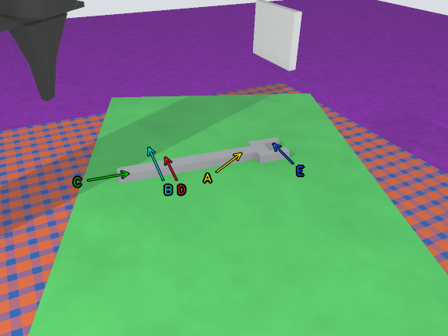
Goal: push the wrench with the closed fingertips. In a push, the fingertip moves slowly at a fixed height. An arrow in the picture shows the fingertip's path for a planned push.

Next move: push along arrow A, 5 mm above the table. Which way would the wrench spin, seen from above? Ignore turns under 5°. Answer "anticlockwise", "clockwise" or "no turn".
anticlockwise
